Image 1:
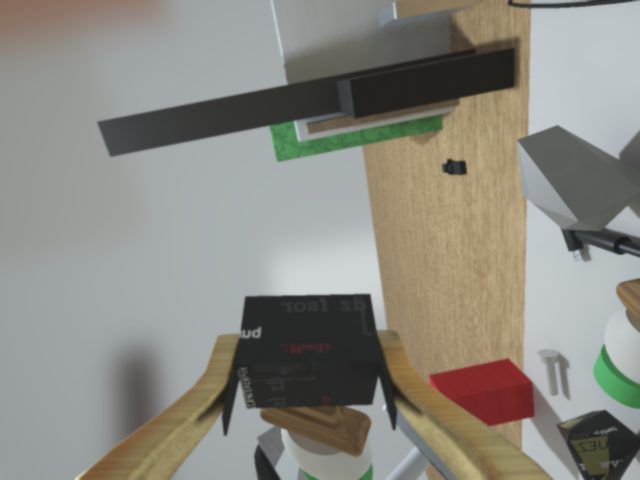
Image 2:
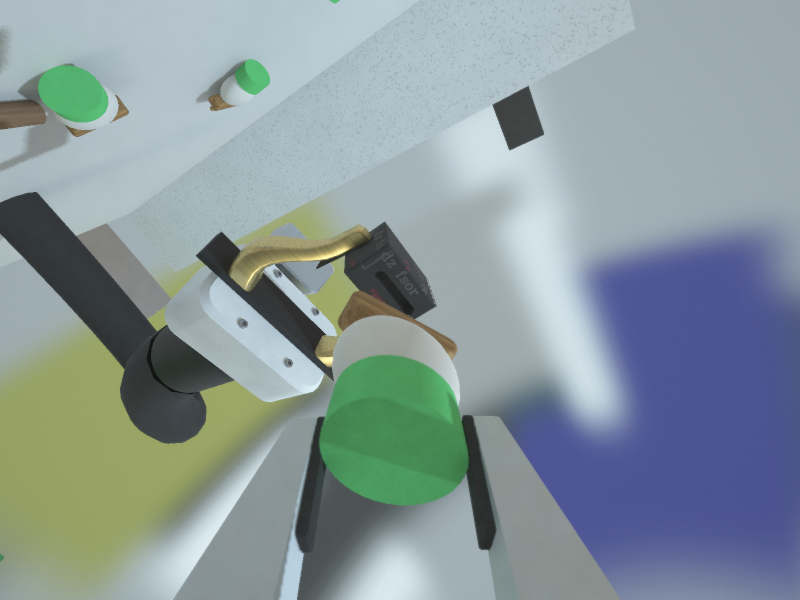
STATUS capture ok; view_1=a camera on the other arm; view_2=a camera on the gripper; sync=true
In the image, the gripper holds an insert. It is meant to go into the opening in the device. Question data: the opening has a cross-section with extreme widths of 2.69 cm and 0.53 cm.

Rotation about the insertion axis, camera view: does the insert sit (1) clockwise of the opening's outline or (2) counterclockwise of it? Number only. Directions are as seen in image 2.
2
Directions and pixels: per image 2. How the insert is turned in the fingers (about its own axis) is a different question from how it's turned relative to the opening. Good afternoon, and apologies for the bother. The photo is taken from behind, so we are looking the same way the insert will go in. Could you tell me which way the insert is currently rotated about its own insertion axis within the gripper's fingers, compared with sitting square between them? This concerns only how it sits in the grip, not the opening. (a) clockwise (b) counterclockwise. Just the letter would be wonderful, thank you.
a
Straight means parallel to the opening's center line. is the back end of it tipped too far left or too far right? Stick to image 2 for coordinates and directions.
left
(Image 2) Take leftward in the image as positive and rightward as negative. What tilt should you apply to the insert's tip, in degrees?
5°
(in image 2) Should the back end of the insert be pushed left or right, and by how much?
Right, 5°
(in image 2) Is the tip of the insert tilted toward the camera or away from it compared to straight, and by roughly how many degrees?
Away from the camera, 11°
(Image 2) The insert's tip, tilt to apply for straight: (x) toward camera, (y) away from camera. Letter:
x
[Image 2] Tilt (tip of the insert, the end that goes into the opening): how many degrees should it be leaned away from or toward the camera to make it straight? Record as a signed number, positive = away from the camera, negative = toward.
-11°
